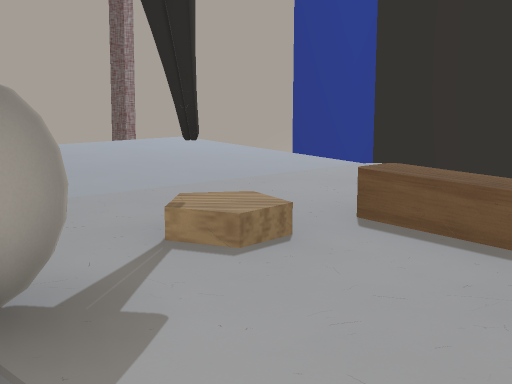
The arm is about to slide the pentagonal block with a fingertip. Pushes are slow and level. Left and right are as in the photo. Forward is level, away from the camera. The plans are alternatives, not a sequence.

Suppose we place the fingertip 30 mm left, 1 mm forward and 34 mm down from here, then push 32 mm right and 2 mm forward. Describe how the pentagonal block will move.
It slides, and turns clockwise by about 15° (seen from above).

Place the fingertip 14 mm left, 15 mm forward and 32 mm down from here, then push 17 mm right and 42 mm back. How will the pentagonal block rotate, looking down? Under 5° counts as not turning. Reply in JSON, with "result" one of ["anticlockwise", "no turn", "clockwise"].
{"result": "anticlockwise"}

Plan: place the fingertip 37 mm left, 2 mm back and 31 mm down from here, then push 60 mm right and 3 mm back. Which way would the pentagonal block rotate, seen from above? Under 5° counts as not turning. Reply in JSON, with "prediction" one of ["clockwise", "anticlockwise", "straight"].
{"prediction": "clockwise"}

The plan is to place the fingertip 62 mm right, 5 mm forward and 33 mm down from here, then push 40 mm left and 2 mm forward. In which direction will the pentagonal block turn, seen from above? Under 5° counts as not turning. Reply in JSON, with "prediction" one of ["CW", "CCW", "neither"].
{"prediction": "CCW"}

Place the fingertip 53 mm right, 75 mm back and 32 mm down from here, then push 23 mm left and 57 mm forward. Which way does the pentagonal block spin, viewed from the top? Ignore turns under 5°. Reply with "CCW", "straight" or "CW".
CCW

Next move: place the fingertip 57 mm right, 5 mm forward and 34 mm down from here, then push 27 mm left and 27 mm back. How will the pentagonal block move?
It slides, and turns clockwise by about 30° (seen from above).
